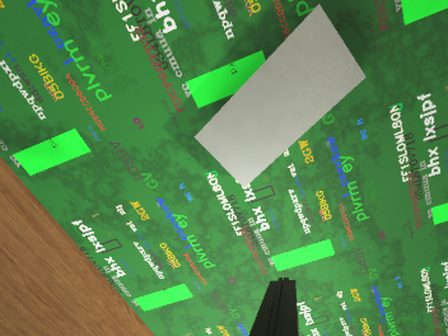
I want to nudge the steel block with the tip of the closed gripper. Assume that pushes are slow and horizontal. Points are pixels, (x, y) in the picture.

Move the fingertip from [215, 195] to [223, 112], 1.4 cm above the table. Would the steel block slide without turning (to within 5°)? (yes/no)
no
